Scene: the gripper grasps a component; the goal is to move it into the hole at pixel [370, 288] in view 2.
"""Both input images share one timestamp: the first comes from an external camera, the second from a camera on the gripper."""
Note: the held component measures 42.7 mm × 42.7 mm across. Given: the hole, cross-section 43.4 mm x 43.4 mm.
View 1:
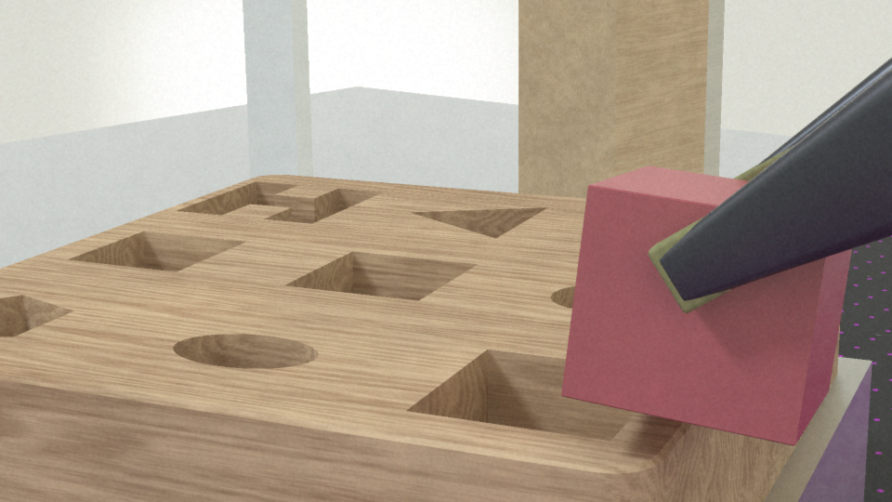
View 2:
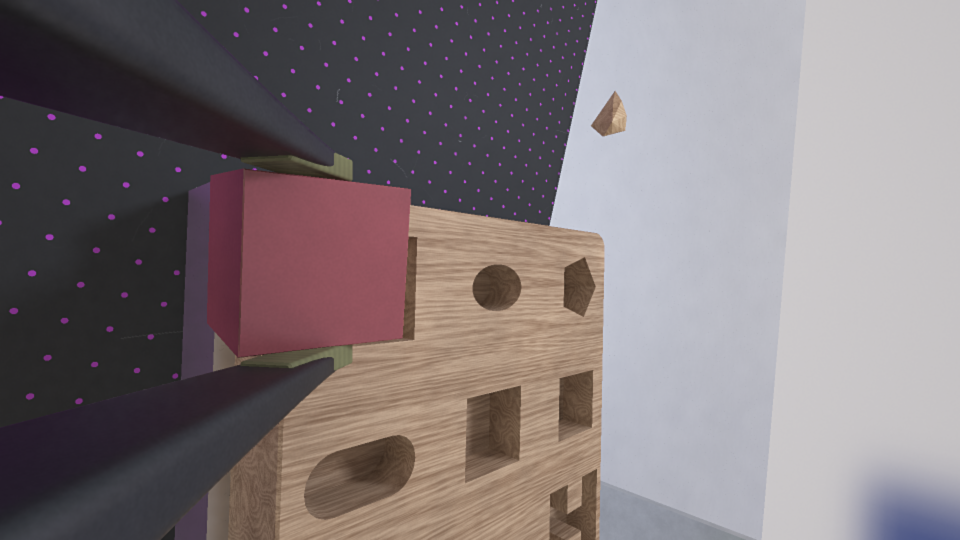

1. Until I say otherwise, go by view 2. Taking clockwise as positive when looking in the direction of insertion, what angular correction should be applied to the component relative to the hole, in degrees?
2°
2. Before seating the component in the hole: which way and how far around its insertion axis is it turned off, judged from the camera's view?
counterclockwise 2°
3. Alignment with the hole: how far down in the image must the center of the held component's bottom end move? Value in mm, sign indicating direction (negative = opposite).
12.0
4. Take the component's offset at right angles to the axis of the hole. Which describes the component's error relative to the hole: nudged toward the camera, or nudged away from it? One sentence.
It's nudged toward the camera.
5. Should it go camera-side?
No.
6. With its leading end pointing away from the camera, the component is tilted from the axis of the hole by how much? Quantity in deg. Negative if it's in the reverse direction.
5
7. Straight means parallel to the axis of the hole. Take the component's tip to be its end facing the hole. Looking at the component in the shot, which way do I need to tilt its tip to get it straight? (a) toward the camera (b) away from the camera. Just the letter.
a
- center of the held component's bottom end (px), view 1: (700, 394)
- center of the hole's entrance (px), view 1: (543, 391)
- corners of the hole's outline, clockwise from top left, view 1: (405, 411), (487, 349), (672, 372), (610, 441)
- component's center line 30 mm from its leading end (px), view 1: (723, 241)
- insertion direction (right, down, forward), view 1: [0.01, 0.97, 0.25]
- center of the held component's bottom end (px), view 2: (285, 251)
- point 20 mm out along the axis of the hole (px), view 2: (400, 291)
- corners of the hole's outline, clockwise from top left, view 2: (318, 228), (417, 237), (414, 340), (314, 350)
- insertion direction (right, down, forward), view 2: [-0.71, 0.00, 0.70]
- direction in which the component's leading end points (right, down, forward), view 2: [-0.64, -0.10, 0.76]
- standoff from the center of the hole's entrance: 8.3 mm
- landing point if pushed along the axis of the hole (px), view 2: (275, 251)
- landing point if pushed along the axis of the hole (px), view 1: (699, 435)
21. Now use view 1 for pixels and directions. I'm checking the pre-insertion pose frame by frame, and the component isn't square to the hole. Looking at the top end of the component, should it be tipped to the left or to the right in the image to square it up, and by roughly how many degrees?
To the left, about 7°
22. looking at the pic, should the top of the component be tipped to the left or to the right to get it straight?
left
